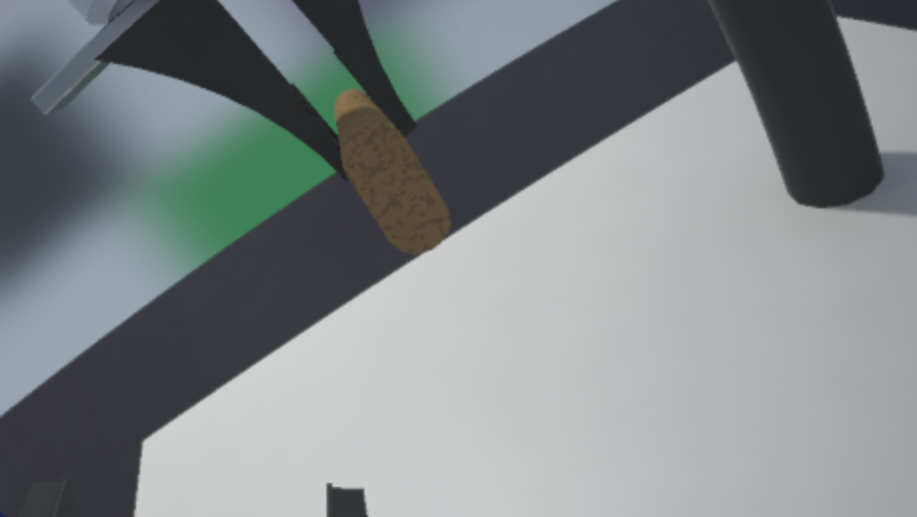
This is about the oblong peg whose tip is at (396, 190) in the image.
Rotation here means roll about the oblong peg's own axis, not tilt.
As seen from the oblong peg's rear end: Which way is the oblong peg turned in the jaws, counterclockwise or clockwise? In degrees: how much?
6° counterclockwise
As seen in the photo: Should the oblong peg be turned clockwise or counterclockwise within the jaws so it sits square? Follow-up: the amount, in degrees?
6° counterclockwise
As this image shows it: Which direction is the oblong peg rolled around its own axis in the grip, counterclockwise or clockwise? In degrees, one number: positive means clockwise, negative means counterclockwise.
6
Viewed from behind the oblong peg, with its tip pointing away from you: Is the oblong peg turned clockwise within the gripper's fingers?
No
